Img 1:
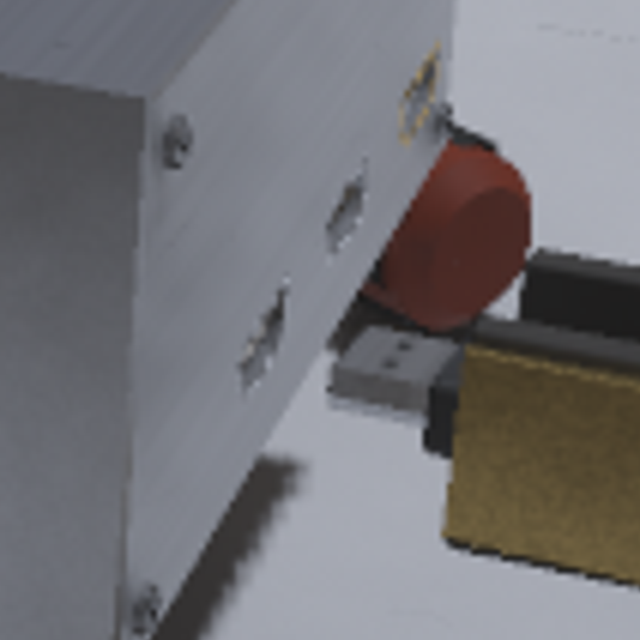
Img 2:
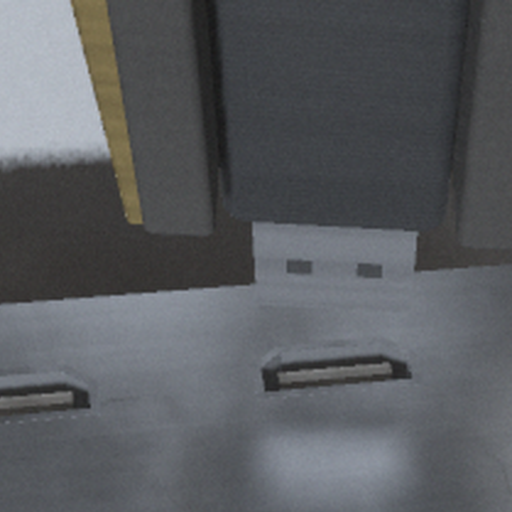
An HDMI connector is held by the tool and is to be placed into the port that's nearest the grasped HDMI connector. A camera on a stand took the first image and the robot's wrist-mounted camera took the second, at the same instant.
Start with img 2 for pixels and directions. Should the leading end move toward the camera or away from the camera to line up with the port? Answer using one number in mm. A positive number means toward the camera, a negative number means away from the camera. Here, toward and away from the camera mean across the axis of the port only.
0.8

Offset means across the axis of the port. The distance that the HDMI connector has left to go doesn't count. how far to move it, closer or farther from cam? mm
closer, 0.8 mm

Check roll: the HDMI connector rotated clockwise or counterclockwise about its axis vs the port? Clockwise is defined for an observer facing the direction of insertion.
Clockwise
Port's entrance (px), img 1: [262, 344]
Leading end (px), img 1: [345, 369]
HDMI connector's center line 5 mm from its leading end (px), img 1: [402, 380]
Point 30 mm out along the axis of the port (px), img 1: [605, 412]
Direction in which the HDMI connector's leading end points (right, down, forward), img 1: [-0.90, -0.15, 0.41]
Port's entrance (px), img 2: [335, 366]
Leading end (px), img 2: [334, 293]
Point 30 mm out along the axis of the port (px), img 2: [335, 33]
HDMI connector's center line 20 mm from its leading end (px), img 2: [337, 62]
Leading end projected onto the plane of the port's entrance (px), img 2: [334, 360]
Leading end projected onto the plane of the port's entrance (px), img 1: [262, 352]
